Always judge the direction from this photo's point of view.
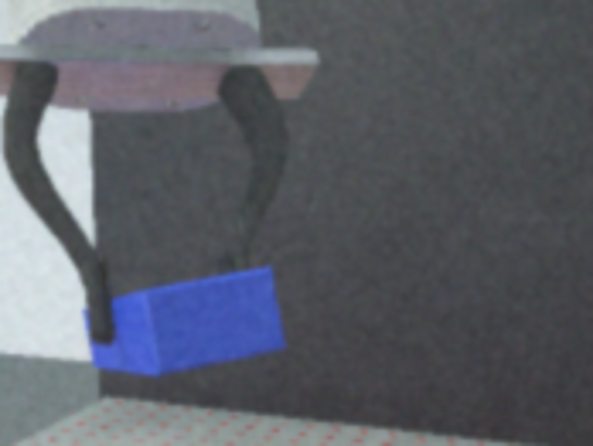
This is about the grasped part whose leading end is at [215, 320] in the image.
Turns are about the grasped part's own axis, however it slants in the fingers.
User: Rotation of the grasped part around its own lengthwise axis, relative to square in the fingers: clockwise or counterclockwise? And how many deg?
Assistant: 8° counterclockwise
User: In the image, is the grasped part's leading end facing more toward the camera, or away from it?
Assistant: toward
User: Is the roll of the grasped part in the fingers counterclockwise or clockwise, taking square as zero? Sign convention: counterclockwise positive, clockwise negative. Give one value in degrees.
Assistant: 8
